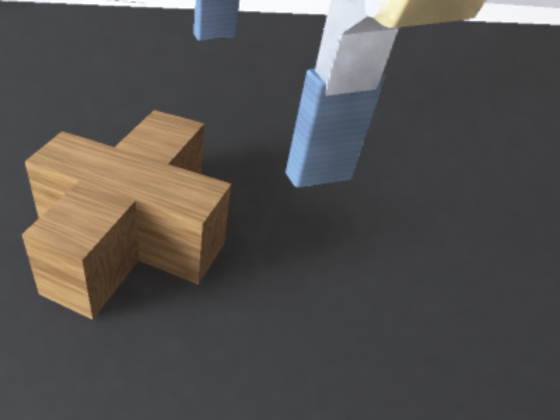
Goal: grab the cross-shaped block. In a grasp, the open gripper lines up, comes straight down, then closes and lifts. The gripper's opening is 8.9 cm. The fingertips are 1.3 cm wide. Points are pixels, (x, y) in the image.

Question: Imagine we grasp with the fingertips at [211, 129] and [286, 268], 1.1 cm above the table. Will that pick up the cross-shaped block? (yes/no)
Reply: no
